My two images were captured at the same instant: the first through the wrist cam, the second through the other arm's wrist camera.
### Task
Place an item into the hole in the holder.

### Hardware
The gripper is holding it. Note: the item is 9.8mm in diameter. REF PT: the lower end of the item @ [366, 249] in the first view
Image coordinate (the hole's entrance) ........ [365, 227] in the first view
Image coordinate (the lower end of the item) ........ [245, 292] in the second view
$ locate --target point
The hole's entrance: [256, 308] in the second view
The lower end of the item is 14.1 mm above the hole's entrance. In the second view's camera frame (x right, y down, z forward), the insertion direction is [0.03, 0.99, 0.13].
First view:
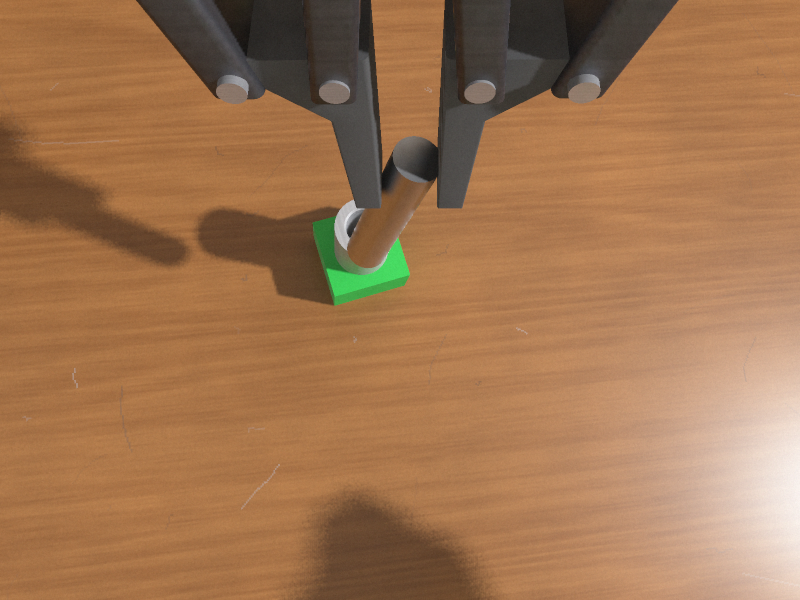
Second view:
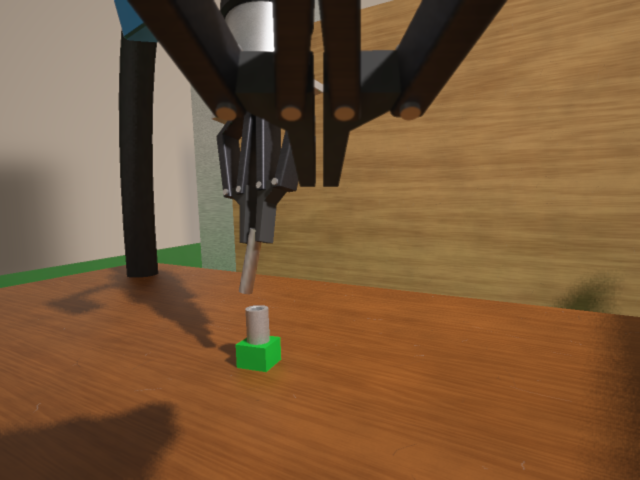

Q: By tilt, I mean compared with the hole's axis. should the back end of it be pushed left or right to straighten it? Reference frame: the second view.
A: left
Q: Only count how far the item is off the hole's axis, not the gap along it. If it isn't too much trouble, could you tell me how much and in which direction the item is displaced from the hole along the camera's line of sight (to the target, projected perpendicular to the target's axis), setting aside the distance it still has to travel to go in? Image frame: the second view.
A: 6.4 mm toward the camera
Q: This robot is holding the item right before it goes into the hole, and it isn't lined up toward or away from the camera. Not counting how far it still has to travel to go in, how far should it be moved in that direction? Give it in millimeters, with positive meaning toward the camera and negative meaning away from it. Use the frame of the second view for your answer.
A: -6.4 mm
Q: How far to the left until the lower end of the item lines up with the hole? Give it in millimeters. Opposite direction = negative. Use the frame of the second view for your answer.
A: -7.4
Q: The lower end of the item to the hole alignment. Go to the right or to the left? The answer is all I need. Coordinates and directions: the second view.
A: Right
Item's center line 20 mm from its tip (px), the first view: [385, 216]
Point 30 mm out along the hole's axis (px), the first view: [371, 191]
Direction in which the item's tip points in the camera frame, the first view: [-0.26, 0.31, 0.92]
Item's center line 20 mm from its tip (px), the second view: [250, 264]
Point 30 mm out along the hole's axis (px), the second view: [254, 267]
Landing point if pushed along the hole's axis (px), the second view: [246, 311]
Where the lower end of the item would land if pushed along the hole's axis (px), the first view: [363, 262]
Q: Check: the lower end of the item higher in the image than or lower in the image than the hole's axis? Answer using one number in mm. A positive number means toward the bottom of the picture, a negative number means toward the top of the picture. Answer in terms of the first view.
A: 9.8
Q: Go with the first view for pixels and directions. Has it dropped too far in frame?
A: Yes
